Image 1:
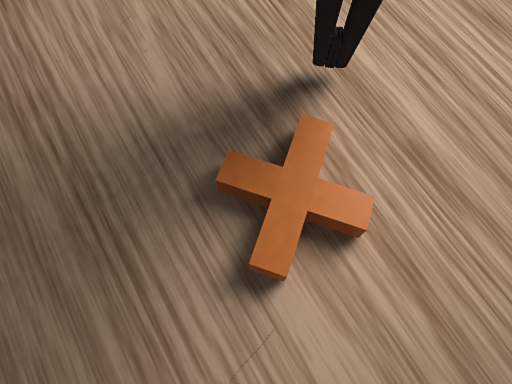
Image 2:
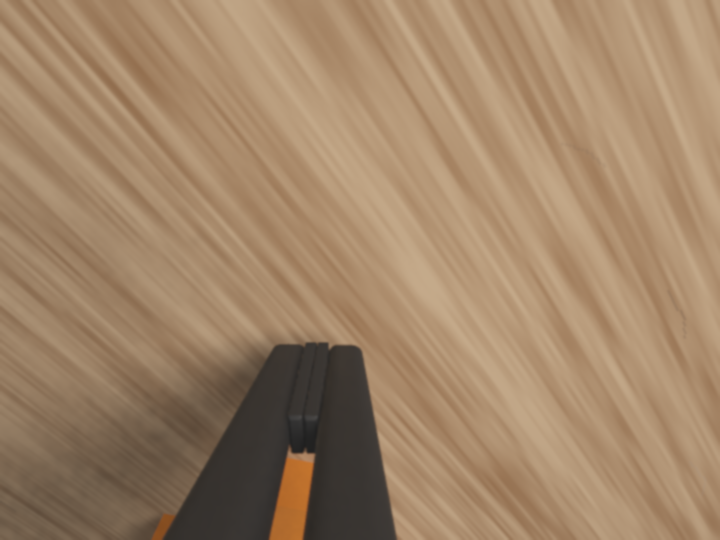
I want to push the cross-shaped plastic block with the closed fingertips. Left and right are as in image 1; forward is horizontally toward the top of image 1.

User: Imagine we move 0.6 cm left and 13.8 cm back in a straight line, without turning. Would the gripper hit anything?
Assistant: Yes
